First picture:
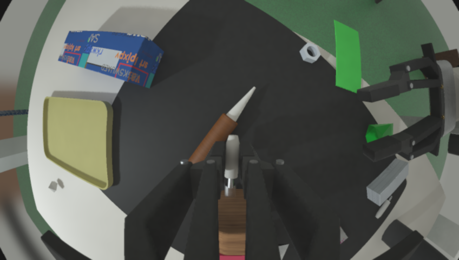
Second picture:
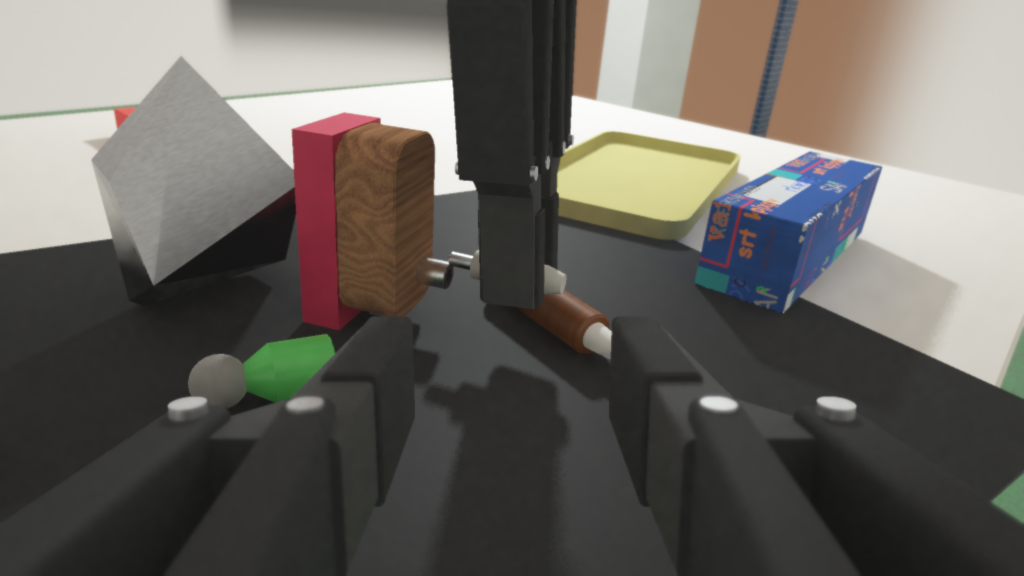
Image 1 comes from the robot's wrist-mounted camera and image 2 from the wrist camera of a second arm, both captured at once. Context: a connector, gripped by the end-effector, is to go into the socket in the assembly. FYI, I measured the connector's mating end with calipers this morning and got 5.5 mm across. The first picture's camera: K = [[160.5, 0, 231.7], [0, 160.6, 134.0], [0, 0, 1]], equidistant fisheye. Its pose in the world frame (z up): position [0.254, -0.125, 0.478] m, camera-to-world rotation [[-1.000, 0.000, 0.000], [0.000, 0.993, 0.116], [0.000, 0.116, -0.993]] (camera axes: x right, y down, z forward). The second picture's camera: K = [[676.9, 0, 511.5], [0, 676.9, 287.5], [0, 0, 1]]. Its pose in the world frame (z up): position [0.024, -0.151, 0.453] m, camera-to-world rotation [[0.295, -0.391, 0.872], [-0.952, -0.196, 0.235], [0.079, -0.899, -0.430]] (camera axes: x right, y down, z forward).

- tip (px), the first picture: (230, 187)
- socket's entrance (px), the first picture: (230, 184)
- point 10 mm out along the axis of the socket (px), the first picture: (230, 174)
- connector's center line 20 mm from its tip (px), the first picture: (231, 166)
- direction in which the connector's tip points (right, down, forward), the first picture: [-0.06, 0.99, 0.12]
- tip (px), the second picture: (450, 258)
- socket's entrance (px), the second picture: (448, 275)
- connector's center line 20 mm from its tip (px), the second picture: (496, 269)
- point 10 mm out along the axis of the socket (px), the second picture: (472, 280)
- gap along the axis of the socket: 0 mm
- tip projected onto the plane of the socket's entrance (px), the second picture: (449, 258)
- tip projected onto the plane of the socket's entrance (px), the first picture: (230, 187)
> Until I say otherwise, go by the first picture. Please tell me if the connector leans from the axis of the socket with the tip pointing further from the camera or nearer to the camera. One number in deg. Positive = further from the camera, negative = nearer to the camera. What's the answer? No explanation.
0.0
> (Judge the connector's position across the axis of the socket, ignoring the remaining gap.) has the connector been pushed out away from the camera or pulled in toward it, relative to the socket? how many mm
pulled in toward the camera, 8 mm
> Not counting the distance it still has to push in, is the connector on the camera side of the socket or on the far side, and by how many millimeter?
On the camera side, 8 mm.
